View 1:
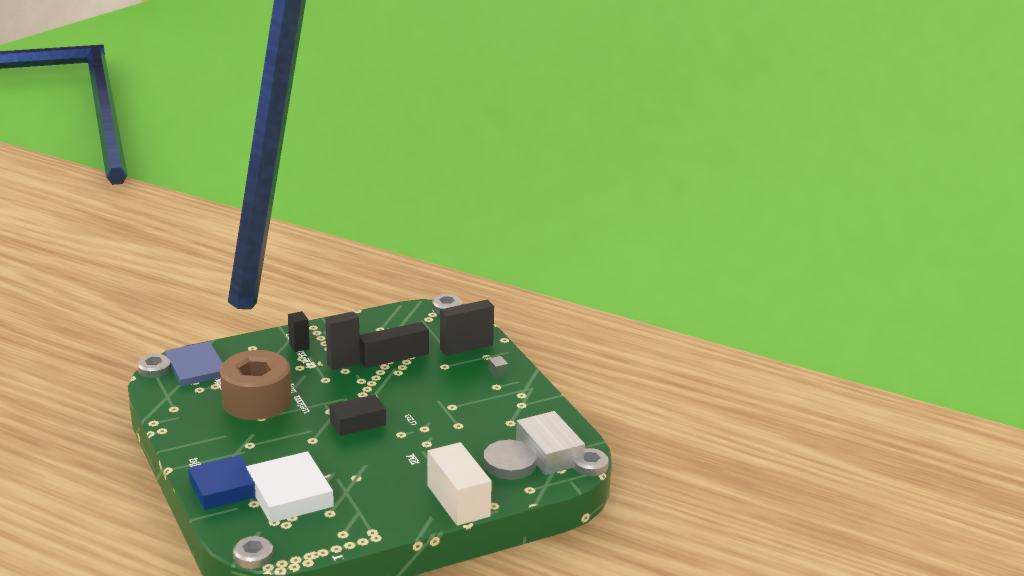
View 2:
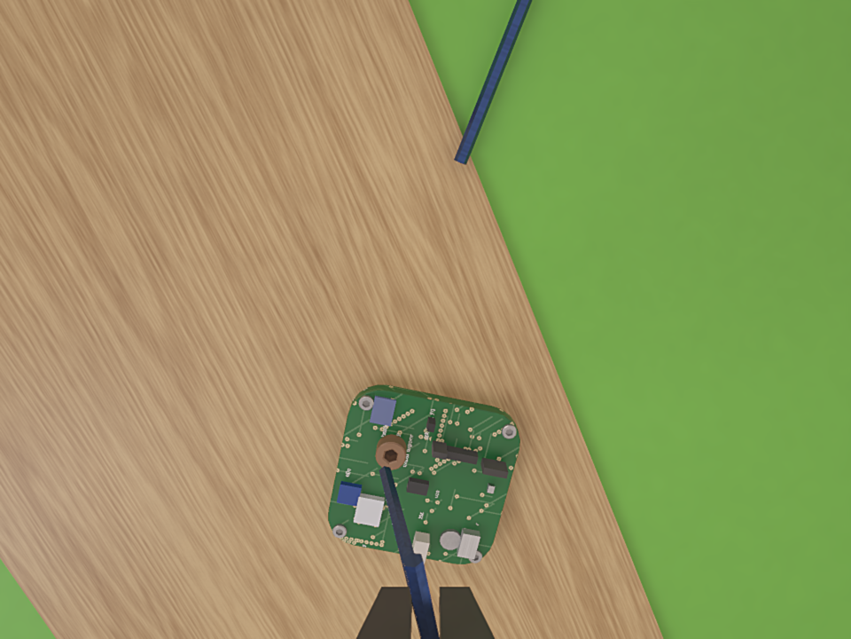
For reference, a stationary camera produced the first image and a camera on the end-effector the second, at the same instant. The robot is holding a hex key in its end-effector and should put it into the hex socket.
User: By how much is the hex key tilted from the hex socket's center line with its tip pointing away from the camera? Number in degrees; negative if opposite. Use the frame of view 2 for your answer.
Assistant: -2
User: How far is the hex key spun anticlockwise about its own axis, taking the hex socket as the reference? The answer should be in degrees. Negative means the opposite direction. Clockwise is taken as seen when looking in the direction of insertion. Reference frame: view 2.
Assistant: 23
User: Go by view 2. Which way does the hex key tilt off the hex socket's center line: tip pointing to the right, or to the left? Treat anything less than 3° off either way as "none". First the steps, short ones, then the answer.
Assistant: Tip at [385, 471]
50 mm back along its center line: [412, 576]
If it were straight, that would be at [374, 570]
The difference has a component of 39.2 px to the right
At about 4.05 px/mm, that's 39.2 / 4.05 = 9.7 mm
Its back end leans asin(9.7 / 50) = 11° that way, so its tip points to the left
=> Left
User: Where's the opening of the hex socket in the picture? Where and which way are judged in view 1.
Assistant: [254, 366]
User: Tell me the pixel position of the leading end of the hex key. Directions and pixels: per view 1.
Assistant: [242, 304]
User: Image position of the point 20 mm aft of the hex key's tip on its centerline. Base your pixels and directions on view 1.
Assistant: [261, 178]
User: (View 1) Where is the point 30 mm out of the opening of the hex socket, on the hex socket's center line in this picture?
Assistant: [244, 184]
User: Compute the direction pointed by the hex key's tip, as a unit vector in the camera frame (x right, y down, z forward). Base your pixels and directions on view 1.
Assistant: [-0.21, 0.89, 0.40]
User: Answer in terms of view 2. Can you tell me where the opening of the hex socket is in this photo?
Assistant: [390, 456]
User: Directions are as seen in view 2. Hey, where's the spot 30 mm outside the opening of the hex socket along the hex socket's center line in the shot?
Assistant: [386, 503]
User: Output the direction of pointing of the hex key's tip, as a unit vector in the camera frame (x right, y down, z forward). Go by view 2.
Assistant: [-0.20, -0.30, 0.93]
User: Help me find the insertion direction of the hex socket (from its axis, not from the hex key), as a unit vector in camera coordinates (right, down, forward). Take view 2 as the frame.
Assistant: [-0.01, -0.25, 0.97]
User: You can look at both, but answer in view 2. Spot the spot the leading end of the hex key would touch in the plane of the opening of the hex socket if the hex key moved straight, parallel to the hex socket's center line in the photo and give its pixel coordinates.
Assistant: [386, 455]
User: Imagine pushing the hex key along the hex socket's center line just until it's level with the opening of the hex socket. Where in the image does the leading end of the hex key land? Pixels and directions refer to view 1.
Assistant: [245, 367]
